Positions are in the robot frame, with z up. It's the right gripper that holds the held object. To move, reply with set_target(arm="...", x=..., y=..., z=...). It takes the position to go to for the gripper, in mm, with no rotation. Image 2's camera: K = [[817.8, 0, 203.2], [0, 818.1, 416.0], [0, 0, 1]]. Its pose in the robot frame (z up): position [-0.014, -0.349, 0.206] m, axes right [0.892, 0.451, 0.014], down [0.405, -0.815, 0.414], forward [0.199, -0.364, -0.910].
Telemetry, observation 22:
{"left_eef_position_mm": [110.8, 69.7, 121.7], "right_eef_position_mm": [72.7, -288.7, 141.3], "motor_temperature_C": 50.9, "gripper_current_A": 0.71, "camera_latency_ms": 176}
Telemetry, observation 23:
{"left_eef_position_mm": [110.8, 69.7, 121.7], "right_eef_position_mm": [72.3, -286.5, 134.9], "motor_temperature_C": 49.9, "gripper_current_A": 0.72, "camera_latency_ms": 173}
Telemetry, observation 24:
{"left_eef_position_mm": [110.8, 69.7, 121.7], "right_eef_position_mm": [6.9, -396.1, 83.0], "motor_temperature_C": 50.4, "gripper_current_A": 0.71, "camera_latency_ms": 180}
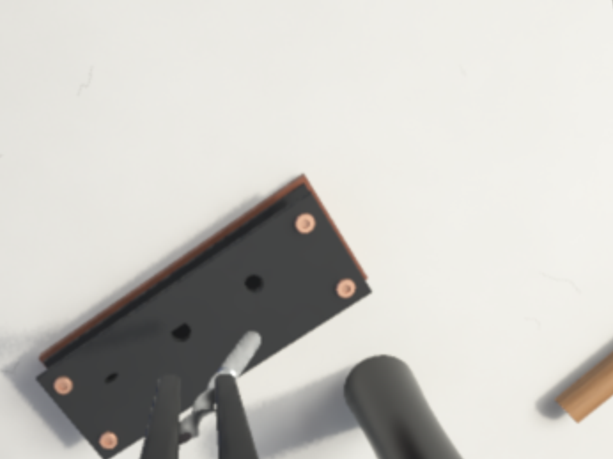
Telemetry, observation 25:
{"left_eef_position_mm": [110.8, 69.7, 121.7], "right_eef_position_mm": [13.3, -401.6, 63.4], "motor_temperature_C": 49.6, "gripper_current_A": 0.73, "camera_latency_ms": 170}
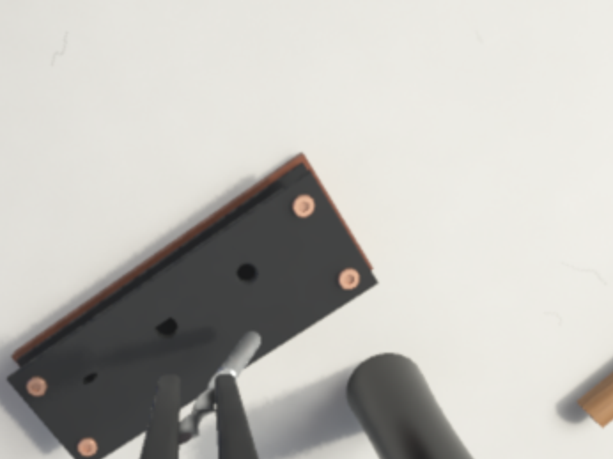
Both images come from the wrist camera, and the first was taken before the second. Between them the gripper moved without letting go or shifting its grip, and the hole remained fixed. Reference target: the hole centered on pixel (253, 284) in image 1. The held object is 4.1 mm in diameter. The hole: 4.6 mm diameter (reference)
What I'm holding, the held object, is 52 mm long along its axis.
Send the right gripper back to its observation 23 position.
set_target(arm="right", x=72.3, y=-286.5, z=134.9)
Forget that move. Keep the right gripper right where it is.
set_target(arm="right", x=13.3, y=-401.6, z=63.4)
